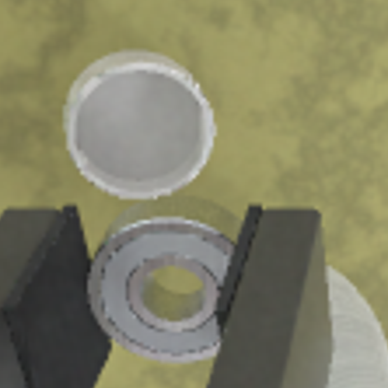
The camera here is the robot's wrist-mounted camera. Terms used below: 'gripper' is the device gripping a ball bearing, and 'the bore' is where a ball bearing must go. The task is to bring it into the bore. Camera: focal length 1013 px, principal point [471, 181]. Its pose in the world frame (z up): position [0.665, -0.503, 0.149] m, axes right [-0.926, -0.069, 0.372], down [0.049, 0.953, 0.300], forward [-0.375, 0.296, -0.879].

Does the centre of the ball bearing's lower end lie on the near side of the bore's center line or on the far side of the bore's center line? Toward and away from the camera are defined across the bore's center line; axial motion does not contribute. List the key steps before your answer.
Leading end at [181, 267], bore at [142, 132]
Gap along the axis ≈ 50.8 mm
Pushed straight in, it lands at [147, 160]
Its miss has a component of 27.8 px to the far side
Scale that way ≈ 5.48 px/mm
Offset = 27.8 / 5.48 = 5.1 mm
Answer: Far side
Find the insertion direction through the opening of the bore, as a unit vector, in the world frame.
[0.00, 0.00, -1.00]
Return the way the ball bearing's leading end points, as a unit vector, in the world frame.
[-0.27, -0.13, -0.96]
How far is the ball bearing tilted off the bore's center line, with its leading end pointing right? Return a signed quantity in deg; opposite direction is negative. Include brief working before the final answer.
Leading end at [181, 267]
10 mm back along its center line: [169, 306]
If it were straight, that would be at [191, 296]
The difference has a component of 24.4 px left
At about 8.39 px/mm, that's 24.4 / 8.39 = 2.9 mm
Its tail end leans asin(2.9 / 10) = 17° that way, so its leading end points right
Answer: 17
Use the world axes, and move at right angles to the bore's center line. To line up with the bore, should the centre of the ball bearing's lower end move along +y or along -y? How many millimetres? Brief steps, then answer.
Move right ≈ 0.6 mm, along [-0.96, -0.26, 0.00]
Move to the far side ≈ -5.1 mm, along [-0.26, 0.96, 0.00]
y: 0.6 × -0.26 + -5.1 × 0.96 = -5.1 mm
Answer: 5.1 mm -y
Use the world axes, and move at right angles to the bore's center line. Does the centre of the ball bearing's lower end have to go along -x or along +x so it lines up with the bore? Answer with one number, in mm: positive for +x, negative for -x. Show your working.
Move right ≈ 0.6 mm, along [-0.96, -0.26, 0.00]
Move to the far side ≈ -5.1 mm, along [-0.26, 0.96, 0.00]
x: 0.6 × -0.96 + -5.1 × -0.26 = 0.7 mm
Answer: 0.7
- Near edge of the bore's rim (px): [122, 72]
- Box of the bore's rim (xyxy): [74, 70, 206, 192]
